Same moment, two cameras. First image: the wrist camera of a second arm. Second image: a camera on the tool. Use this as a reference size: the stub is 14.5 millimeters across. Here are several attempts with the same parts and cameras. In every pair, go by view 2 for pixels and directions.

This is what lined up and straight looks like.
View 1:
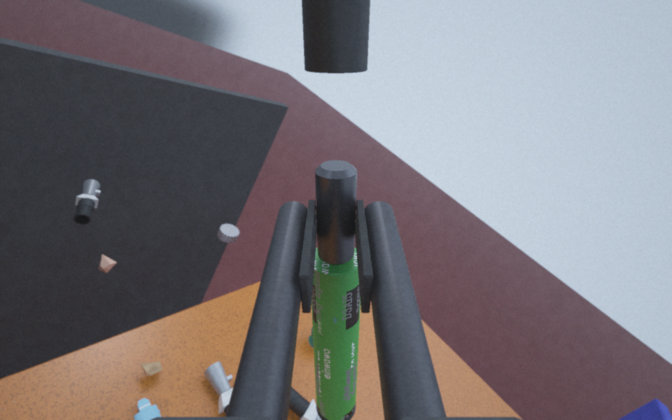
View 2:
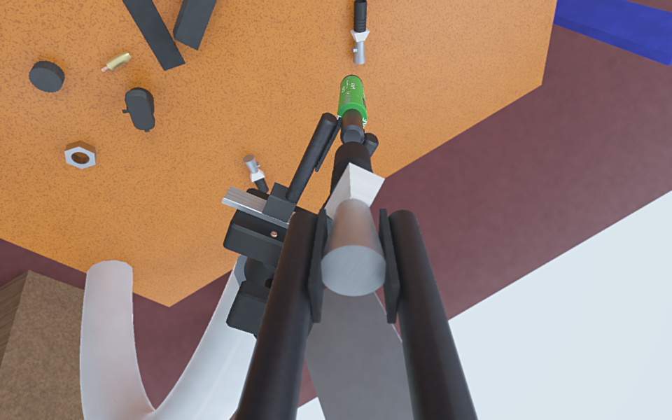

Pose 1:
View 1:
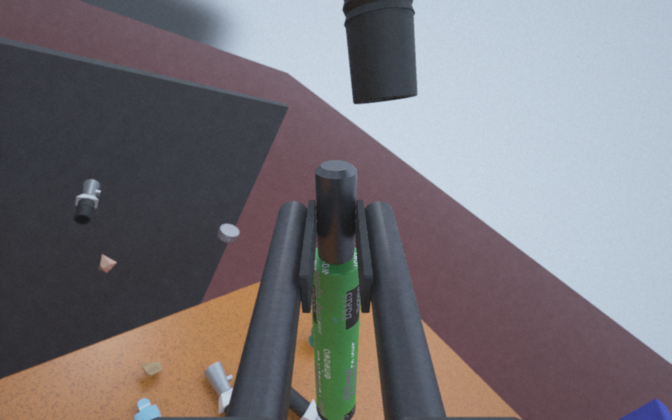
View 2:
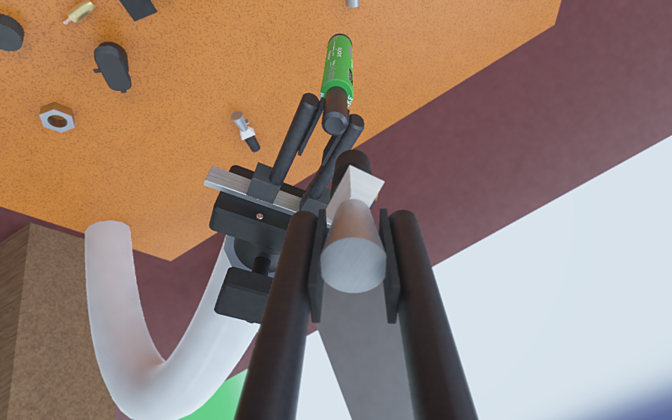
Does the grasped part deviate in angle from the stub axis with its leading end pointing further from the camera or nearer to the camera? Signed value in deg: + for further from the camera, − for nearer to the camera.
15
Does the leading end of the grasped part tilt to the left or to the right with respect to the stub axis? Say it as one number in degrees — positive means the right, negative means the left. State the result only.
1
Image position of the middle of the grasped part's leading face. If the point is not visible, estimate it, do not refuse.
(352, 166)
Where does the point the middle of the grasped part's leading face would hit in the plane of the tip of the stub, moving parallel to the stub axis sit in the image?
(352, 143)

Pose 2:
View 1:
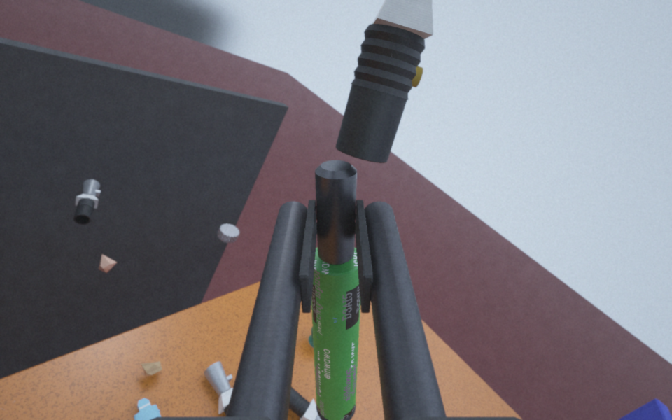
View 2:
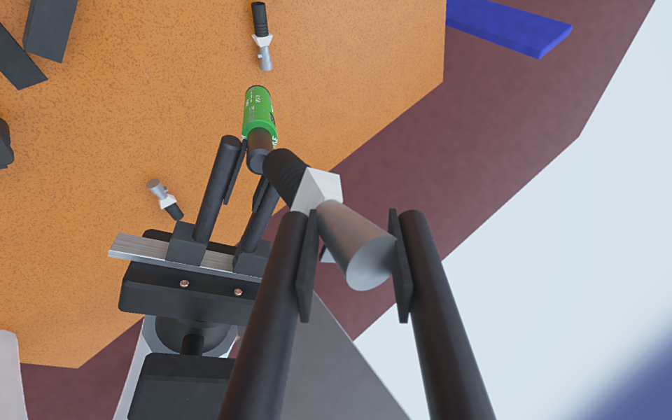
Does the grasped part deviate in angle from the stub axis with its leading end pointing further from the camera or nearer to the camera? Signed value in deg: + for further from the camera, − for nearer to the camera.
1
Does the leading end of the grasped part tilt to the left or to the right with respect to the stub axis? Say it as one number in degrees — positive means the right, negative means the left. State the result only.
-17
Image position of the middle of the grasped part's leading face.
(280, 165)
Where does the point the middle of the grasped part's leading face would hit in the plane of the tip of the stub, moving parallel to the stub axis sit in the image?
(279, 163)

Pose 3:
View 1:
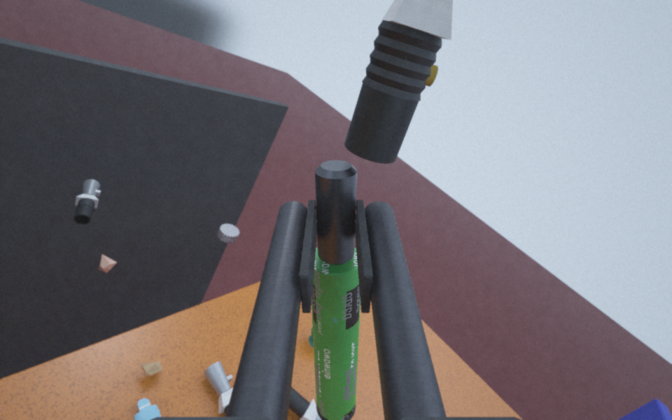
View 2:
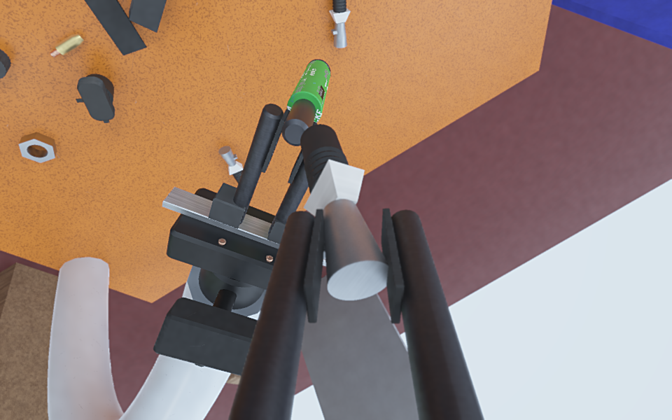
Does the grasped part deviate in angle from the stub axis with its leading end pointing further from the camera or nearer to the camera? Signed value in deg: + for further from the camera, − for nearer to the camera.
-4
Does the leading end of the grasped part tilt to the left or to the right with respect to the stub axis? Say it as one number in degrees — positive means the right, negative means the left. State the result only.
-15
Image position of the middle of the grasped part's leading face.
(318, 140)
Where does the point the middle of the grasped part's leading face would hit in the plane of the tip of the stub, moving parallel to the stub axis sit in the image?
(319, 138)

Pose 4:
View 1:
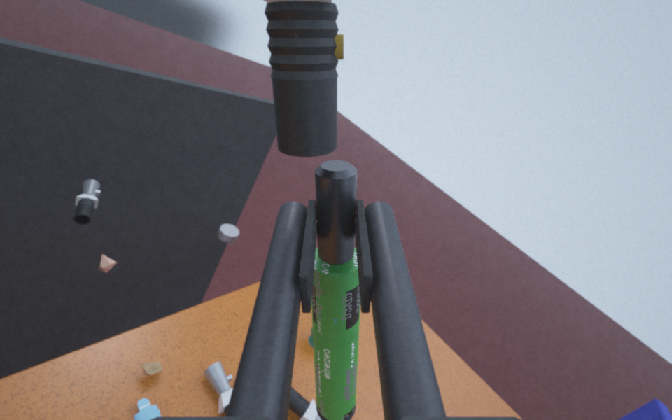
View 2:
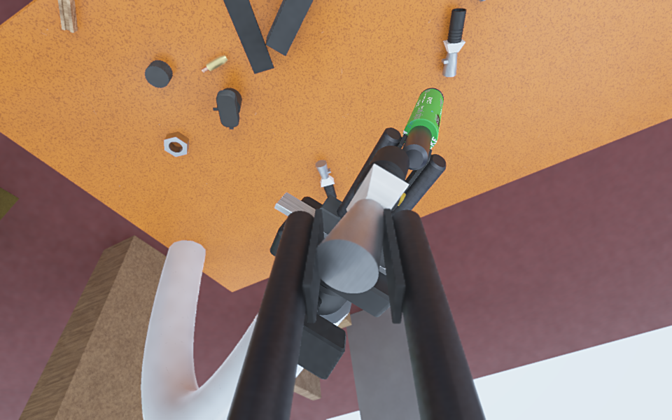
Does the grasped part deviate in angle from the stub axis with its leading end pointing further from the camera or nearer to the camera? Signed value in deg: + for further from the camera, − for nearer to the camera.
0
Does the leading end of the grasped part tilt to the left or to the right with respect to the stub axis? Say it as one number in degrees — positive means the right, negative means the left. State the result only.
0
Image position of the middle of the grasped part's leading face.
(391, 162)
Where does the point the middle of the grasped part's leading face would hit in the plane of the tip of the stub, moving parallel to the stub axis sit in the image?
(393, 157)
